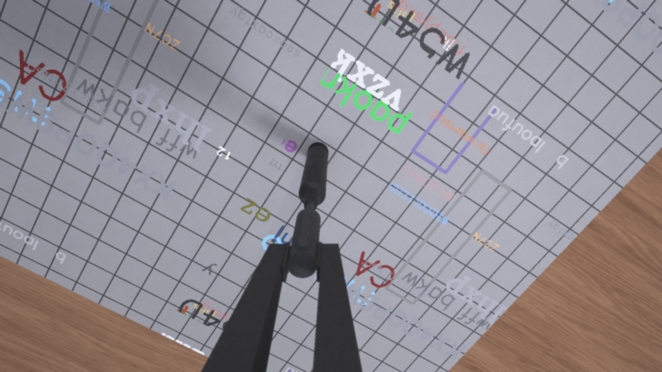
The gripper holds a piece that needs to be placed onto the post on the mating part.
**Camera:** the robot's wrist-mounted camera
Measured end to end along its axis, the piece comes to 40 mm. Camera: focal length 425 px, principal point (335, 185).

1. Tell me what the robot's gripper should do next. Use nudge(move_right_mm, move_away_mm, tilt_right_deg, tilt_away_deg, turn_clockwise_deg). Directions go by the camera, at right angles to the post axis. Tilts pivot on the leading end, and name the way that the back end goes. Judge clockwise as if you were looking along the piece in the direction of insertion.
nudge(0.0, 0.0, 0, 0, 0)
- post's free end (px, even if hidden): (309, 214)
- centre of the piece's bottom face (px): (308, 219)
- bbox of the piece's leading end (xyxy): [296, 208, 320, 230]
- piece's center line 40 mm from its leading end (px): (302, 264)
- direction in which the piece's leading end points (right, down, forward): [0.00, -0.35, 0.94]
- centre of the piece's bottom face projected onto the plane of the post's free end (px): (309, 214)
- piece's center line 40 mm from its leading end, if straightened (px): (302, 264)
